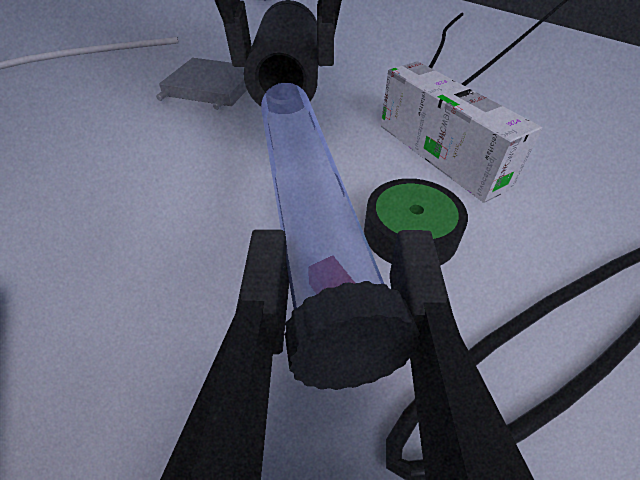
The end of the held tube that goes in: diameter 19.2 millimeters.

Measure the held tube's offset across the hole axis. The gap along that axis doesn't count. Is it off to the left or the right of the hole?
right
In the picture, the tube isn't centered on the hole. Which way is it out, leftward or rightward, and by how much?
Rightward, 3.8 mm
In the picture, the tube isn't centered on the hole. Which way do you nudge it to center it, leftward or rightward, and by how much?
Leftward, 3.8 mm
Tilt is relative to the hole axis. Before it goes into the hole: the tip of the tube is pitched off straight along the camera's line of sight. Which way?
Away from the lens
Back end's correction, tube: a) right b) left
b
